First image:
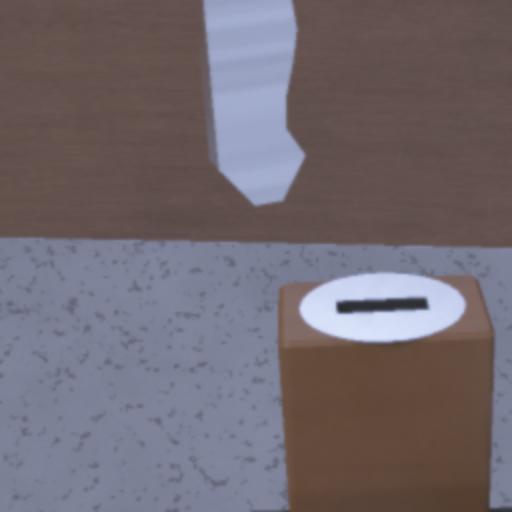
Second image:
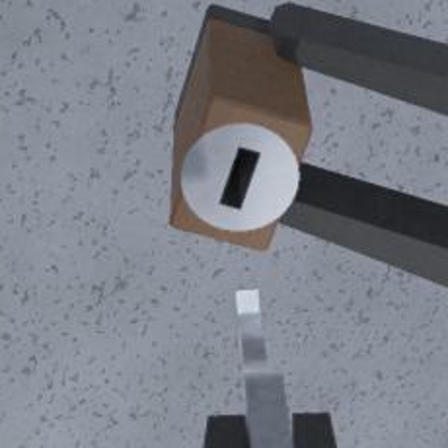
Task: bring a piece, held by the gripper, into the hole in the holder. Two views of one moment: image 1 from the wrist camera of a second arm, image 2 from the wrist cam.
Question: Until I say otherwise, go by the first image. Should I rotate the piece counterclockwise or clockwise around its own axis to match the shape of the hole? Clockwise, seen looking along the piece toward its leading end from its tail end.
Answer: Clockwise
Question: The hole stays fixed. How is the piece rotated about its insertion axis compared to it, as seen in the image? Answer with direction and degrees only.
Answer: counterclockwise 20 degrees
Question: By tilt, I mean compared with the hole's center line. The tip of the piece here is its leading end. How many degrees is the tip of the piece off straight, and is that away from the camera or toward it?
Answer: 2°, away from the camera
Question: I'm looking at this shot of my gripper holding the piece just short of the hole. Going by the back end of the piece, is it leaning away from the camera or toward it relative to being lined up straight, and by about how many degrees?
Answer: Toward the camera, 2°
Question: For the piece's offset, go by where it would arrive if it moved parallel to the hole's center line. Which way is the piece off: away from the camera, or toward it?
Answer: toward
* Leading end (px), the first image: (264, 197)
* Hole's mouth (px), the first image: (382, 305)
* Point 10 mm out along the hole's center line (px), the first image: (379, 181)
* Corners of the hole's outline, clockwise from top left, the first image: (335, 301), (426, 297), (429, 310), (336, 314)
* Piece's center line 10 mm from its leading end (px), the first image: (253, 56)
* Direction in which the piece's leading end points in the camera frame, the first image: [0.04, 0.84, 0.54]
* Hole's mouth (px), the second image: (239, 178)
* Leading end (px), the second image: (246, 298)
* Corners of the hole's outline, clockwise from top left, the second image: (238, 146), (261, 152), (240, 209), (218, 203)
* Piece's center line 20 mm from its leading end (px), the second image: (259, 413)
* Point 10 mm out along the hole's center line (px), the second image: (242, 221)
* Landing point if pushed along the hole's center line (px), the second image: (243, 251)
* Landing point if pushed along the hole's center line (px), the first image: (273, 328)
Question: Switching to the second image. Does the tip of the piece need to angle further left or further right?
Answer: Further right
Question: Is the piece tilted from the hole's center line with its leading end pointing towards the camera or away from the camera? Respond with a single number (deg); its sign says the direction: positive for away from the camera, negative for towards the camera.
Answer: -1
